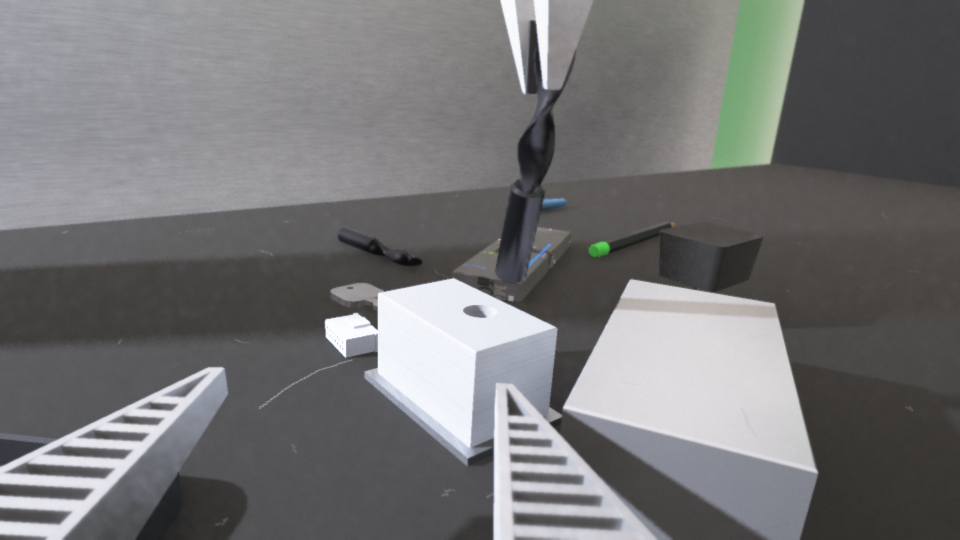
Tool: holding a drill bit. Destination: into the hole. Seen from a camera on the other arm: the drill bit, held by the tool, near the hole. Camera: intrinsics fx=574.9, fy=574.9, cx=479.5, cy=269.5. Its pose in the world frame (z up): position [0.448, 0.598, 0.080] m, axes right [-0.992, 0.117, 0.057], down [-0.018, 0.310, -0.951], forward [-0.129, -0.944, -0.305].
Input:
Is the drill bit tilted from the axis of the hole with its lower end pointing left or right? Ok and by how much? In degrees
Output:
left, 5°
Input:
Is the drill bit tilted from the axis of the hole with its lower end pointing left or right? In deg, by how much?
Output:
left, 5°
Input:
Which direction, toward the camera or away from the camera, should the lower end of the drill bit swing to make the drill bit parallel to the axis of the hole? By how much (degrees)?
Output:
toward, 20°
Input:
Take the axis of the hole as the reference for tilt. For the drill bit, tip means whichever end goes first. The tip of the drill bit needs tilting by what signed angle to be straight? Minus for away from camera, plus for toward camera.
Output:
+20°
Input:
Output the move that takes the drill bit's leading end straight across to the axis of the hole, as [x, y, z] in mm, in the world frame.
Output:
[10.2, 0.3, 0.0]
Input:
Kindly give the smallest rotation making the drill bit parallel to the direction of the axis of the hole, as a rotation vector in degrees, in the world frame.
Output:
[21, 2, 0]
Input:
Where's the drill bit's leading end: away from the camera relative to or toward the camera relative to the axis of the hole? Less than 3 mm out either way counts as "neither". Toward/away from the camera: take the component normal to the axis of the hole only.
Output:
neither
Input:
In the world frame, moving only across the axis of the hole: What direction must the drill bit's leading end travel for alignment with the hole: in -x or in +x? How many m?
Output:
+x, 0.010 m
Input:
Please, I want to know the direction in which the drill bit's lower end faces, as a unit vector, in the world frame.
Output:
[0.03, -0.36, -0.93]
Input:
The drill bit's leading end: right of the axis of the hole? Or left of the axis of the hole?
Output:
right
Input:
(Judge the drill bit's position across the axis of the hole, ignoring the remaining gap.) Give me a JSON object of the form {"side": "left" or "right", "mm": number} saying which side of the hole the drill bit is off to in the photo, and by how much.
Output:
{"side": "right", "mm": 10}
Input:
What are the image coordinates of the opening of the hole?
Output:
[479, 311]
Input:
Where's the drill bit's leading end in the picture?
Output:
[510, 275]
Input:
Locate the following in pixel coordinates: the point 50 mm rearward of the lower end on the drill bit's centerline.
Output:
[535, 147]
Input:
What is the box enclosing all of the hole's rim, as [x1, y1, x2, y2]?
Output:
[462, 304, 497, 317]
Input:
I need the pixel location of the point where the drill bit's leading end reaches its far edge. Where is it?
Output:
[510, 267]
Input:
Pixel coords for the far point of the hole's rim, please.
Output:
[480, 304]
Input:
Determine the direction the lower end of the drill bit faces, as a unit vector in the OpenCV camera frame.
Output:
[-0.12, 0.78, 0.62]
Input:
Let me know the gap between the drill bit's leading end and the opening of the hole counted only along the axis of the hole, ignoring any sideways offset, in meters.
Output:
0.014 m
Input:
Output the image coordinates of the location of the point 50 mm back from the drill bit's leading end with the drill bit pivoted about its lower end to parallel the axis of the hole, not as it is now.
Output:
[521, 131]
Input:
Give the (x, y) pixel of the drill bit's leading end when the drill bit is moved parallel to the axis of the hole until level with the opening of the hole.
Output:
[507, 311]
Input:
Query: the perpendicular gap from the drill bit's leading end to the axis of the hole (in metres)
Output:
0.010 m
